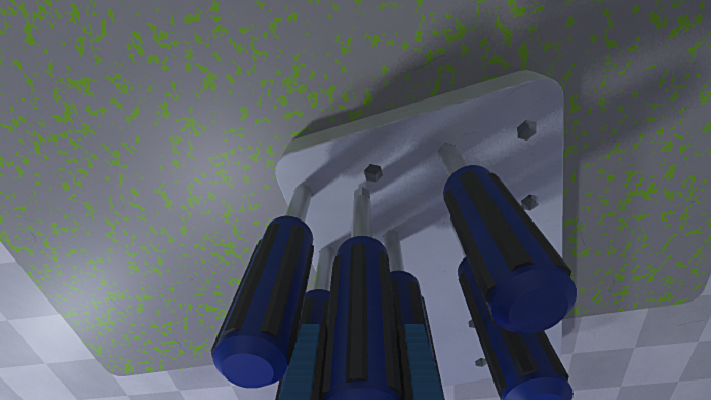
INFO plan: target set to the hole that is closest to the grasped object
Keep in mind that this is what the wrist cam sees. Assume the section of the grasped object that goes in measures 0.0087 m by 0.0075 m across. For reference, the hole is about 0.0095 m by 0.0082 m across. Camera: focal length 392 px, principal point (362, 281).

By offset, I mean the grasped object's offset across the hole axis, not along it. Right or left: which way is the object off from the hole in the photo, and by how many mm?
Left, 6 mm

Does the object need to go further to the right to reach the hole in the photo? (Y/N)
Y

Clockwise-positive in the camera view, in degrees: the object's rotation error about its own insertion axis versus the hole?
16°

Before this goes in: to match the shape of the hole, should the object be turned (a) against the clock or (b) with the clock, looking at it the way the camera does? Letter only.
a

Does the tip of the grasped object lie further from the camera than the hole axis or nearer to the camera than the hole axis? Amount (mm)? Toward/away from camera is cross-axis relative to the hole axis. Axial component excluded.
9 mm further

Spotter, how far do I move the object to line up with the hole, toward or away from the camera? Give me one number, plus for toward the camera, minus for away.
+9 mm

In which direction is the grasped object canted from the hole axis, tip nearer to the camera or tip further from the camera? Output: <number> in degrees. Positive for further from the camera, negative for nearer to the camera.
-2

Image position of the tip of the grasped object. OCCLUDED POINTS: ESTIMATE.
(362, 194)

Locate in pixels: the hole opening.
(373, 173)

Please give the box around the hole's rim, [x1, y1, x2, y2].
[363, 164, 382, 182]

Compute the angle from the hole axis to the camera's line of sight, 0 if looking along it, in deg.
20

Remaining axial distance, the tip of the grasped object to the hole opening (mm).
3 mm

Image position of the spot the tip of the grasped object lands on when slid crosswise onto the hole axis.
(373, 175)

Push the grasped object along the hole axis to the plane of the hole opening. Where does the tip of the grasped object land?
(362, 191)
